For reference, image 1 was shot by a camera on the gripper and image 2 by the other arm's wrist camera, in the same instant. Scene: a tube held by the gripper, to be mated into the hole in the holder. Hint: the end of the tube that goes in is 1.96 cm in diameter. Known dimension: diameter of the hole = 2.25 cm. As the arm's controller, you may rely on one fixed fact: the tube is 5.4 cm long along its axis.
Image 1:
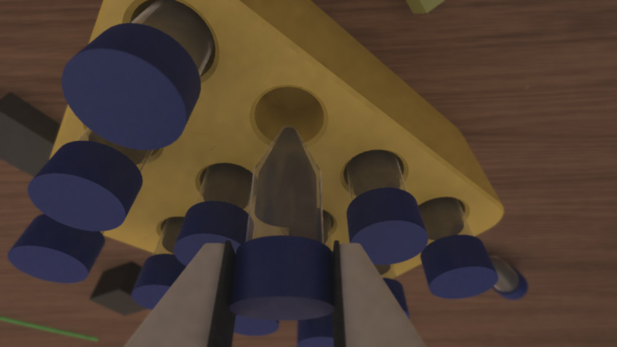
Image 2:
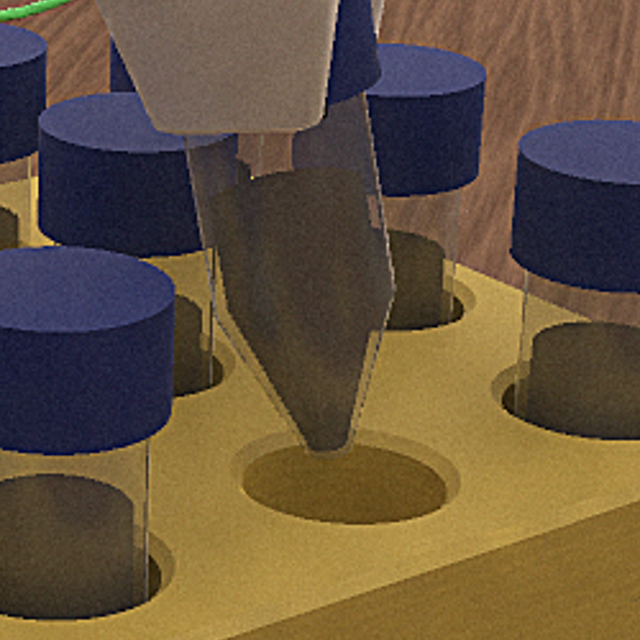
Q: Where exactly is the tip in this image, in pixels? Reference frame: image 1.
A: (289, 129)
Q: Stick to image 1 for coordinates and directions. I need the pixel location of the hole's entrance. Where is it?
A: (289, 120)
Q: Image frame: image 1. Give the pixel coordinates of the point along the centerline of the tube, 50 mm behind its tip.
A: (283, 290)
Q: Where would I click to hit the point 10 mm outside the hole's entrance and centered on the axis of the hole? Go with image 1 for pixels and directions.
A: (287, 139)
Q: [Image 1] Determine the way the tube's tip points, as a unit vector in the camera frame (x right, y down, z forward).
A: [0.00, -0.82, 0.57]
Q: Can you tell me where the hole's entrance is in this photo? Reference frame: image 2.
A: (344, 473)
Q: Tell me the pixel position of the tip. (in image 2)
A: (329, 451)
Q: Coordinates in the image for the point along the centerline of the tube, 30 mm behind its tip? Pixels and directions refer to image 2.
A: (286, 193)
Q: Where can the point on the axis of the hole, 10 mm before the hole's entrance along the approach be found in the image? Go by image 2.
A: (349, 390)
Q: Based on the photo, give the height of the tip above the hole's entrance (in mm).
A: 2.5 mm
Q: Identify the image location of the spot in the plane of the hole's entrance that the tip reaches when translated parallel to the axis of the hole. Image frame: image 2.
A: (327, 471)
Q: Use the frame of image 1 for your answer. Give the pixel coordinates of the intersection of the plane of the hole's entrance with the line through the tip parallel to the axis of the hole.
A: (289, 125)
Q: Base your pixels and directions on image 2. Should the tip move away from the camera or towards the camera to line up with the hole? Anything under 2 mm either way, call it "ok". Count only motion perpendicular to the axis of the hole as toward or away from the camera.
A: ok
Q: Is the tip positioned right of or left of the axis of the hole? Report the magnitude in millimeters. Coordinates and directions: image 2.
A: Left, 1.8 mm
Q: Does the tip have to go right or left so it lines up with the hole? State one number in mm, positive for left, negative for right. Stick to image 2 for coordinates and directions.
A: -1.8
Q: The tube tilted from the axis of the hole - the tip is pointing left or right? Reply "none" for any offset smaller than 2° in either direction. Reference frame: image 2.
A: Right
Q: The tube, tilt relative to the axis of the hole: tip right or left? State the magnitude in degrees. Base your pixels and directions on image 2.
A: Right, 12°
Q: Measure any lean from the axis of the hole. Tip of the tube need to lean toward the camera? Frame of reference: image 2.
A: No
